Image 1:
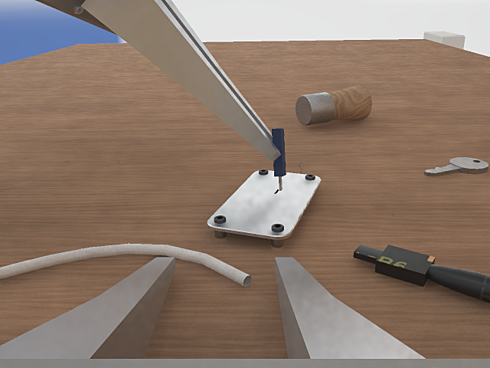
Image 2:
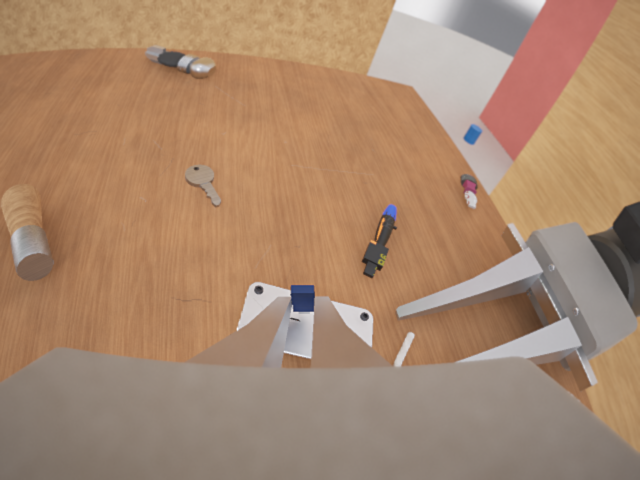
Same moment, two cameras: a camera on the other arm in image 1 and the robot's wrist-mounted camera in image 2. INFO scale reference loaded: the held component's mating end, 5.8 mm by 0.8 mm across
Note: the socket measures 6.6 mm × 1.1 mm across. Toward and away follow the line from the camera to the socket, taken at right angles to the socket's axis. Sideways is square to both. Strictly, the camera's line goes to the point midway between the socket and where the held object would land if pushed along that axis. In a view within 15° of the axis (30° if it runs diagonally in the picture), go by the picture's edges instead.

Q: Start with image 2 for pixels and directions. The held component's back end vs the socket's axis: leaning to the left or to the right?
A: left
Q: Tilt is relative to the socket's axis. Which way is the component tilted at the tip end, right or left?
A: Right
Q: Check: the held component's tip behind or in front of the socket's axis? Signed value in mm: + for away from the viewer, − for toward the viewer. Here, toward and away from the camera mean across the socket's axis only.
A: 4.0
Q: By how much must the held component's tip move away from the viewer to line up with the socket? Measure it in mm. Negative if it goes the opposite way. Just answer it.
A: -4.0
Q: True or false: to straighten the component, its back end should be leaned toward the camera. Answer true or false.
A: false
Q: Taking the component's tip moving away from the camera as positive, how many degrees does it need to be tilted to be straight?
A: -12°
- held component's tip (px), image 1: [281, 190]
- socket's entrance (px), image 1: [276, 191]
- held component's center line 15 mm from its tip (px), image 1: [279, 157]
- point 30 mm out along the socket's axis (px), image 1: [277, 129]
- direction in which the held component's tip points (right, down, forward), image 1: [0.06, 0.99, 0.09]
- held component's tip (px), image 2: [304, 313]
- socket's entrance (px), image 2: [294, 319]
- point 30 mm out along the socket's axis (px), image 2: [309, 288]
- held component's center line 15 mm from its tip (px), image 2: [303, 301]
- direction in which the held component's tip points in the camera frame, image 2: [0.00, 0.56, 0.83]
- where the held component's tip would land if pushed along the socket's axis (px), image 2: [303, 315]
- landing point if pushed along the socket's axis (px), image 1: [281, 195]
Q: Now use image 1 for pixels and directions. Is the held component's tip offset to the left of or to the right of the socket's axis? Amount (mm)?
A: 1.9 mm right
